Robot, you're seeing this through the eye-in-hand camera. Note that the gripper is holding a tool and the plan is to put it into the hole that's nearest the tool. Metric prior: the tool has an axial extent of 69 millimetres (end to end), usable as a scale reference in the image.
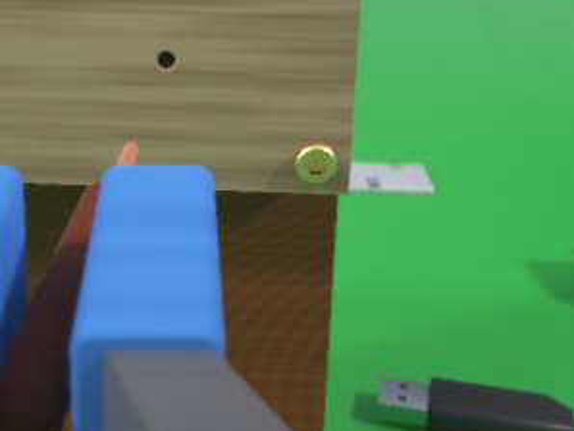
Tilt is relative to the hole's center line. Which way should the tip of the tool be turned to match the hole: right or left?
Left
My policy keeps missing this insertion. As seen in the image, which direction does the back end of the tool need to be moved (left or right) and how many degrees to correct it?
Right, 3 degrees
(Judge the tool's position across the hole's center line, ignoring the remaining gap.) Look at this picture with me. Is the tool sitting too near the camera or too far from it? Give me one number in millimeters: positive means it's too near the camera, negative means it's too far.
-7 mm
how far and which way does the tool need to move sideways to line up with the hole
2 mm right
